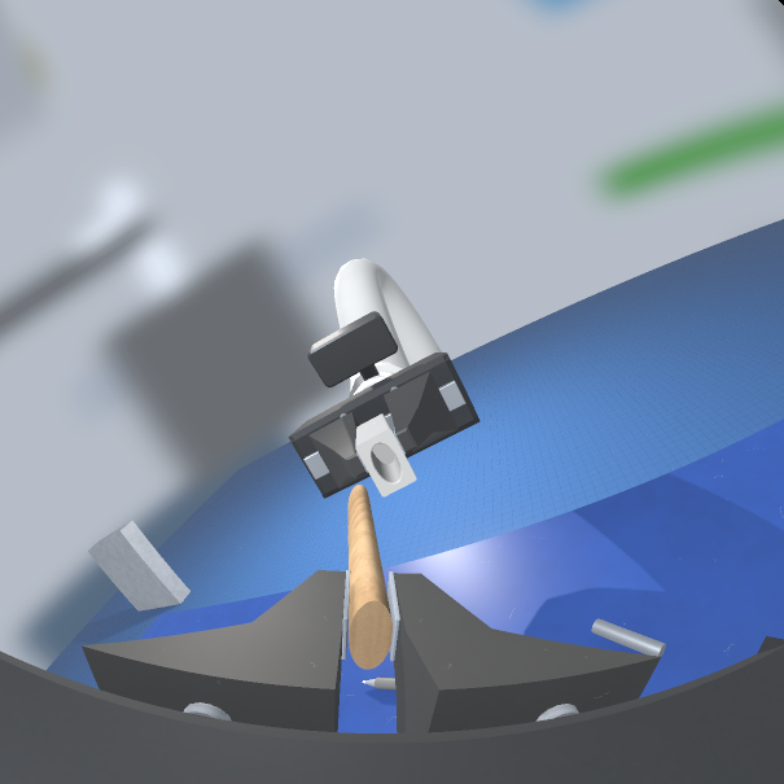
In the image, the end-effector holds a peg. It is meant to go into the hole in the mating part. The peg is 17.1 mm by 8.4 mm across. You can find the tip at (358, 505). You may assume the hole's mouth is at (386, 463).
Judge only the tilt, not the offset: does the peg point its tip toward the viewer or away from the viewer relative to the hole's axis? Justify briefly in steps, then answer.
Tip at (358, 505)
50 mm back along its center line: (363, 559)
If it were straight, that would be at (358, 566)
The difference has a component of 6.9 px toward the viewer
At about 3.15 px/mm, that's 6.9 / 3.15 = 2.2 mm
Its rear end leans asin(2.2 / 50) = 3° that way, so its tip points away from the viewer
Final answer: away
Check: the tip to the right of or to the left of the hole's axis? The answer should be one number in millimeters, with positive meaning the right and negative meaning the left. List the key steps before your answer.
Tip at (358, 505), hole at (386, 463)
Gap along the axis ≈ 16.0 mm
Pushed straight in, it lands at (358, 492)
Its miss has a component of 31.0 px to the left
Scale that way ≈ 2.32 px/mm
Offset = 31.0 / 2.32 = 13.4 mm
Final answer: -13.4
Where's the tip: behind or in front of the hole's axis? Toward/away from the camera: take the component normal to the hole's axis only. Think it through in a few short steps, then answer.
Tip at (358, 505), hole at (386, 463)
Gap along the axis ≈ 16.0 mm
Pushed straight in, it lands at (358, 492)
Its miss has a component of 25.4 px away from the viewer
Scale that way ≈ 2.23 px/mm
Offset = 25.4 / 2.23 = 11.4 mm
Final answer: behind
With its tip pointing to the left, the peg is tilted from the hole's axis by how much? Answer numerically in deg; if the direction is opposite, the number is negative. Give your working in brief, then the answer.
Tip at (358, 505)
50 mm back along its center line: (363, 559)
If it were straight, that would be at (358, 566)
The difference has a component of 6.3 px to the right
At about 3.61 px/mm, that's 6.3 / 3.61 = 1.7 mm
Its rear end leans asin(1.7 / 50) = 2° that way, so its tip points to the left
Final answer: 2
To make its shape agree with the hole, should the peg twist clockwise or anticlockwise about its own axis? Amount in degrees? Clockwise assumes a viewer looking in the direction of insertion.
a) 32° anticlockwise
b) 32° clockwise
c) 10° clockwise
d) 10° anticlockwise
a
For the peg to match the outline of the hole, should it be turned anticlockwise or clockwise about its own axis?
anticlockwise
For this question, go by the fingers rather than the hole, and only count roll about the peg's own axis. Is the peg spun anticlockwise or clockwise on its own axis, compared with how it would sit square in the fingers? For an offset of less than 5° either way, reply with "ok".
ok
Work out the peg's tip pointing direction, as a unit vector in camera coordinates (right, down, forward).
[-0.01, -0.20, 0.98]
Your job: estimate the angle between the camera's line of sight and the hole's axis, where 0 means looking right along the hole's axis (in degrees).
15
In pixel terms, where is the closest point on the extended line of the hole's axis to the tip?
(389, 473)
